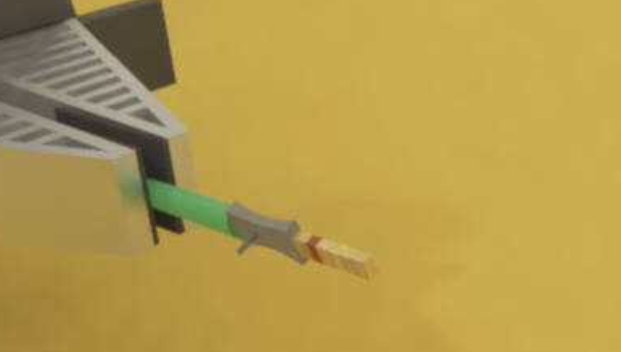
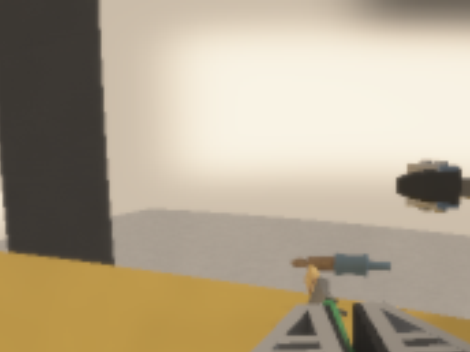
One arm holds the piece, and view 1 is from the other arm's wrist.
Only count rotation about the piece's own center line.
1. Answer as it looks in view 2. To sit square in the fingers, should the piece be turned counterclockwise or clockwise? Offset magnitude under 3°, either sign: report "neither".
counterclockwise
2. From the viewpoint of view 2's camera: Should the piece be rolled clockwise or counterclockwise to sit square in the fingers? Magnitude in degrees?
counterclockwise, 21°
